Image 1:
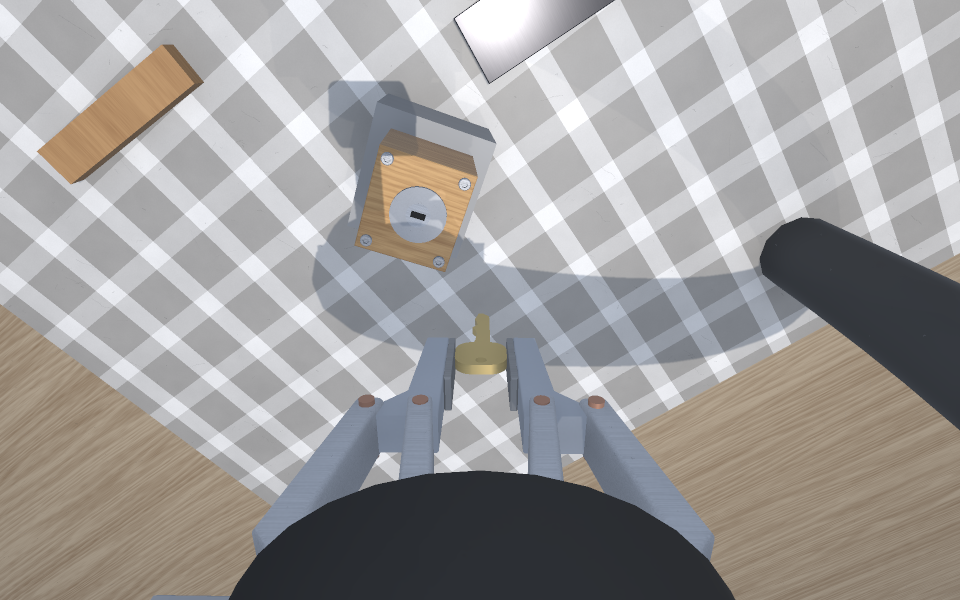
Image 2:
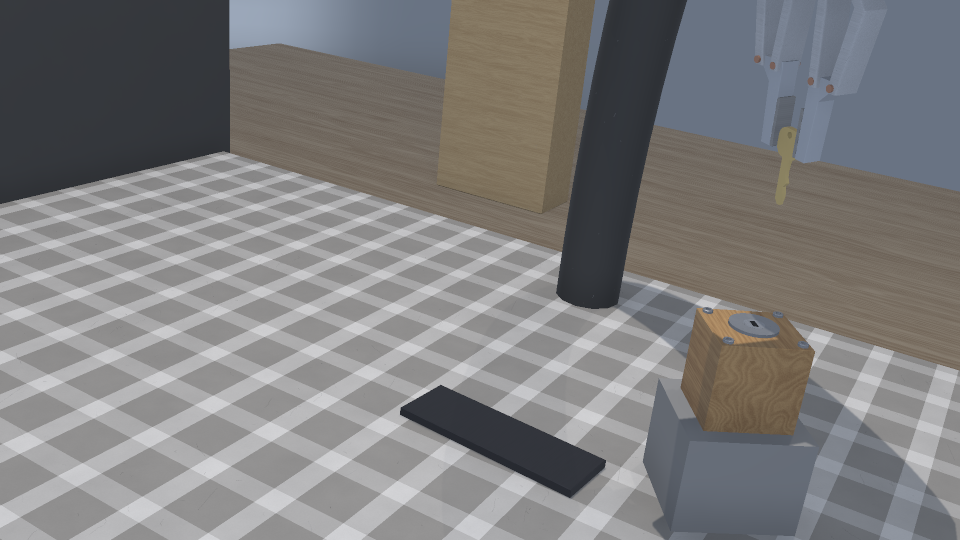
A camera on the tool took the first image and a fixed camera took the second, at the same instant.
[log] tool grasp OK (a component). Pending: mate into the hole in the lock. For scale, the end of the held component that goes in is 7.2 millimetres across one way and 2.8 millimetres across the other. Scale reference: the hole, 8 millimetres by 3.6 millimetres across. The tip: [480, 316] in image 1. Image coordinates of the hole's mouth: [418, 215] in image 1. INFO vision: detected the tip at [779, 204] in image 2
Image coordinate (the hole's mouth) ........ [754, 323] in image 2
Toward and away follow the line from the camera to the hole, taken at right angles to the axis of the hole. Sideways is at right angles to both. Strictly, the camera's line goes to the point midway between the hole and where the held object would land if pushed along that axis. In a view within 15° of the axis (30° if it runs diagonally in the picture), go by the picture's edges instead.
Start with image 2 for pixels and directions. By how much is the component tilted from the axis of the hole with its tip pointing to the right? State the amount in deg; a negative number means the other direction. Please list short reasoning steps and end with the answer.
Tip at [779, 204]
30 mm back along its center line: [787, 159]
If it were straight, that would be at [790, 157]
The difference has a component of 2.0 px to the left
At about 1.71 px/mm, that's 2.0 / 1.71 = 1.2 mm
Its back end leans asin(1.2 / 30) = 2° that way, so its tip points to the right
Answer: 2

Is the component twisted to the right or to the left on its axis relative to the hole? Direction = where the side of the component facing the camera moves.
right

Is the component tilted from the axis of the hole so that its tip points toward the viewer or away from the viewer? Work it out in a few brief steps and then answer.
If it were straight, the component would be seen about 74° from end-on
It's seen about 67° from end-on
Its back end leans 74 - 67 = 7° toward the viewer, so its tip points away from the viewer
Answer: away

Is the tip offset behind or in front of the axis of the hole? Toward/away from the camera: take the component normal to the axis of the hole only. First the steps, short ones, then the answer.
Image 2: tip at [779, 204], hole at [754, 323]
Image 1: tip at [480, 316], hole at [418, 215]
Let g be the gap along the axis, d the offset away from image 2's camera, and s the offset to the right in image 2
s ≈ -1.3 mm
In image 2 it looks 76.6 mm out along the axis: 0.92 g + 0.39 d = 76.6
In image 1 it looks 34.7 mm across the axis (right is positive): 0.86 d - 0.51 s = 34.7
Solving: g = 66.5 mm, d = 39.6 mm
Answer: behind
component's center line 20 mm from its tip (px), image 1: [480, 335]
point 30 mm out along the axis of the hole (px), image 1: [414, 234]
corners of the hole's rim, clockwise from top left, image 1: [411, 210], [426, 214], [424, 221], [409, 216]
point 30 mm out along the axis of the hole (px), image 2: [764, 279]
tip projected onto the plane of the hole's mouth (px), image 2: [757, 300]
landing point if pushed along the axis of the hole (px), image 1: [473, 260]

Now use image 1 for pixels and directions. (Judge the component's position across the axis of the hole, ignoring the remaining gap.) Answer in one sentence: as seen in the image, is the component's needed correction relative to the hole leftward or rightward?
Its needed correction is leftward.

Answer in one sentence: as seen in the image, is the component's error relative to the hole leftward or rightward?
Its error is rightward.
